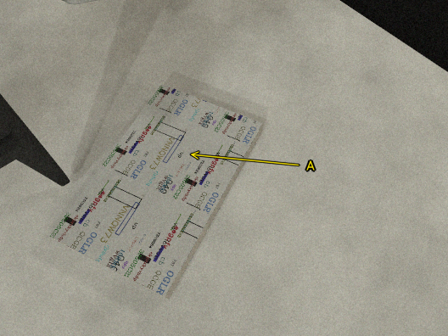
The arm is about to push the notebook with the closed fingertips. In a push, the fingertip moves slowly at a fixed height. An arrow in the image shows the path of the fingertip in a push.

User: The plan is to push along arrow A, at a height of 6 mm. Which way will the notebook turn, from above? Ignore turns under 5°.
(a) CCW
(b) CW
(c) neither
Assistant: a
